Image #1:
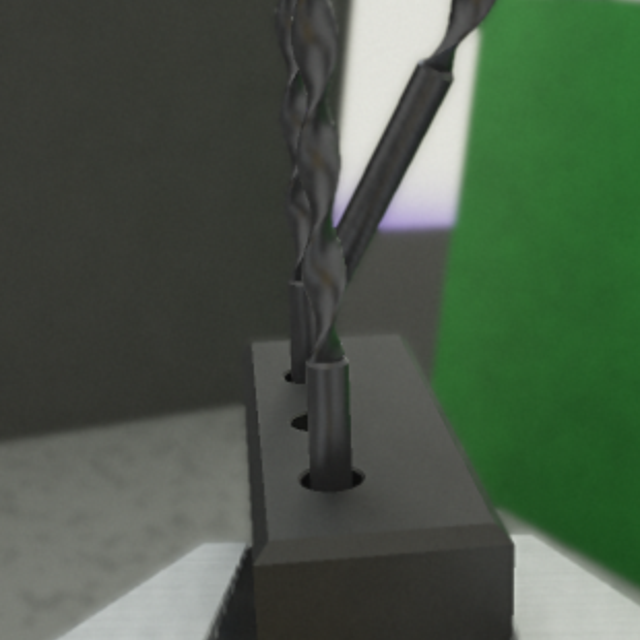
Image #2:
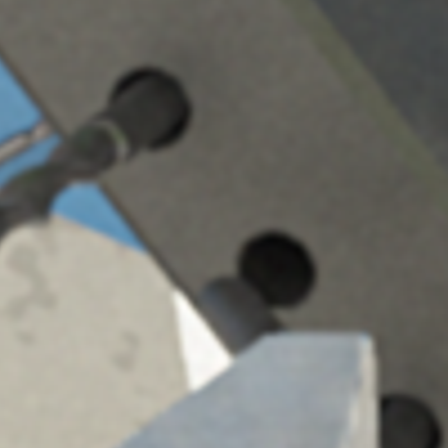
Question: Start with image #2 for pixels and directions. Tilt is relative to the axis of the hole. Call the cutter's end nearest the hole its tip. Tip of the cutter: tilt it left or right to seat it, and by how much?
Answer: Right by 30°
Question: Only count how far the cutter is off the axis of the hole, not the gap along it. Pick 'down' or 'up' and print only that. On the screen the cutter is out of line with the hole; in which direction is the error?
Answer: up
